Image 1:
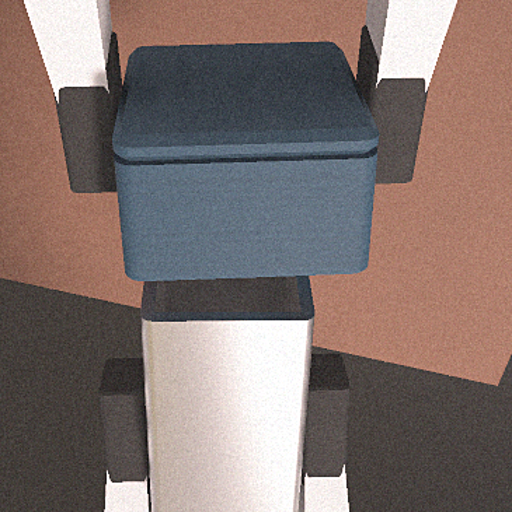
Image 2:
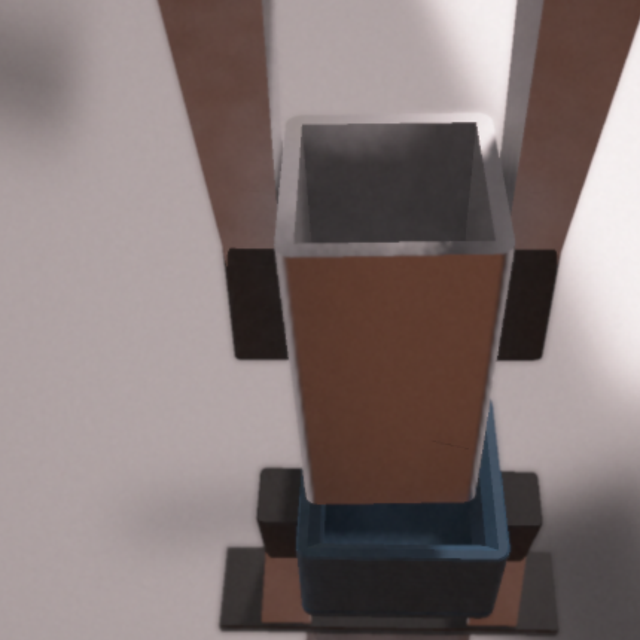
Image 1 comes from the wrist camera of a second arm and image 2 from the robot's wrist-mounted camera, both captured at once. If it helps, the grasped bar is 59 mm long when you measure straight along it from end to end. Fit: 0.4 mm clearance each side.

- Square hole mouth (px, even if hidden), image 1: [241, 213]
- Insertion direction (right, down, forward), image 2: [-0.02, 0.68, 0.73]
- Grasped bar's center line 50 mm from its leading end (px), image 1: [224, 451]
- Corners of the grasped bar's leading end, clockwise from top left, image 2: [310, 370], [462, 367], [477, 501], [304, 504]

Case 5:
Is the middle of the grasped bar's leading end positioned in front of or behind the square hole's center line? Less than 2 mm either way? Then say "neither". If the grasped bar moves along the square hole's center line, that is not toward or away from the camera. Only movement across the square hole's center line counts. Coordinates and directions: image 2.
neither
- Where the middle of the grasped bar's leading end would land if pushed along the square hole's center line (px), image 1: [225, 214]
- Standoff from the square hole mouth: 1.15 cm
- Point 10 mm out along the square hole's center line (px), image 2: [403, 438]
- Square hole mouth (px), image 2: [401, 468]

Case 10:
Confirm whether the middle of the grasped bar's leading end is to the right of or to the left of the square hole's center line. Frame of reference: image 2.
Left

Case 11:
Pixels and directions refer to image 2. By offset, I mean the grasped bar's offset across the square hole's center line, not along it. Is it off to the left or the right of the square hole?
left
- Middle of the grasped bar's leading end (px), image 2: [388, 431]
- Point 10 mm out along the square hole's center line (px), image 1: [242, 259]
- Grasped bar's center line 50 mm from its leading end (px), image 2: [391, 230]

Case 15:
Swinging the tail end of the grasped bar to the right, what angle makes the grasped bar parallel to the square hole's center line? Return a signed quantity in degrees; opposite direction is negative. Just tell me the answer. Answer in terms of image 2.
1
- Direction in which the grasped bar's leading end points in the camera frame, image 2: [0.01, 0.67, 0.75]

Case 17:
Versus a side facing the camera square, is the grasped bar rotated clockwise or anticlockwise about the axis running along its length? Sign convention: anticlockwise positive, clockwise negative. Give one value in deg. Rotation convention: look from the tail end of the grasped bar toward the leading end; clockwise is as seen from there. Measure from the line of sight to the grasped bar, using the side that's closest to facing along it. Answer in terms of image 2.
2

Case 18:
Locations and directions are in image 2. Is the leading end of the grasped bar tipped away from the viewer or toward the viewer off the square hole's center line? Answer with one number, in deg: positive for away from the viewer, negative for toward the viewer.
2
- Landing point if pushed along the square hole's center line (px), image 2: [386, 466]
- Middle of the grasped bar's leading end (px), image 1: [226, 267]

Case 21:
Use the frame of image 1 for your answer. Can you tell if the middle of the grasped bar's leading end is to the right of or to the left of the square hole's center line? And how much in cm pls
Left, 0.29 cm
